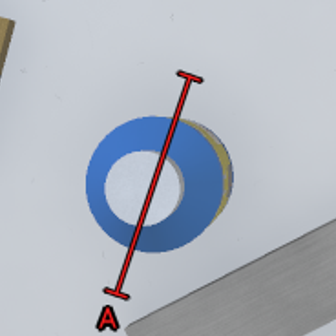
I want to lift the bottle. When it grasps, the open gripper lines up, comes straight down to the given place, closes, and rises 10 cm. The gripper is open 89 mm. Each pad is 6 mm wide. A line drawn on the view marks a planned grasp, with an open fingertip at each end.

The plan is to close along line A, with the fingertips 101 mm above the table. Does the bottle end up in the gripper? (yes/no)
yes
